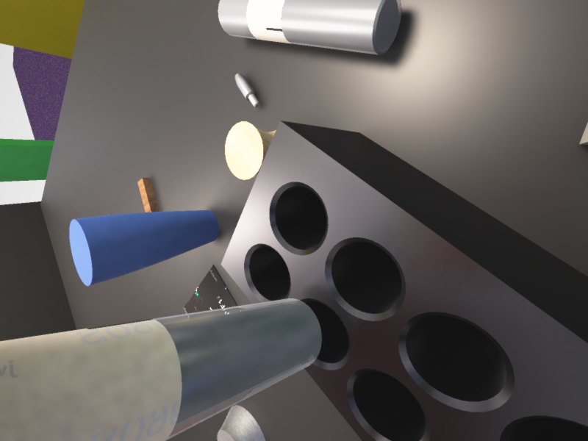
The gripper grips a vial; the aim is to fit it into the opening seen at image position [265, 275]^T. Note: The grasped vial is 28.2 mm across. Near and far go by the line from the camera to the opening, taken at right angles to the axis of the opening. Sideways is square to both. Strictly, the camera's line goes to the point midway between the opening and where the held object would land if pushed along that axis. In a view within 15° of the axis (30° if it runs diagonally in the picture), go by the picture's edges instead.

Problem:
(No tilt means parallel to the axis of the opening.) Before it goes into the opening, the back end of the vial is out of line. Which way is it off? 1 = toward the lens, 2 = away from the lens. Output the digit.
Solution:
1
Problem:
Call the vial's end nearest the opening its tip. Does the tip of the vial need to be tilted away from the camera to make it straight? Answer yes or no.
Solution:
no
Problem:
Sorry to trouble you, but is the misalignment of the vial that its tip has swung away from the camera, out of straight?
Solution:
Yes
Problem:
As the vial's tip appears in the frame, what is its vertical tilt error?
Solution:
Tip tilted down
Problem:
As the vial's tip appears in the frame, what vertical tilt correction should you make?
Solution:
Tip tilted up
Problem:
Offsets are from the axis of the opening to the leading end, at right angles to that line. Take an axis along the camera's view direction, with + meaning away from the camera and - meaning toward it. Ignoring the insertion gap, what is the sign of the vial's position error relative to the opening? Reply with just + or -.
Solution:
-
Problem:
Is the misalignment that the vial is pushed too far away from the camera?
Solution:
No
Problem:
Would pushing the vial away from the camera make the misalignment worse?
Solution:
No
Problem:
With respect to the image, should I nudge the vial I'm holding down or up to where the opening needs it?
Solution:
up
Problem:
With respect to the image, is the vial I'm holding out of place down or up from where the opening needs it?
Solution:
down
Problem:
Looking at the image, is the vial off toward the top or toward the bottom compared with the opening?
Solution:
It's off toward the bottom of the image.
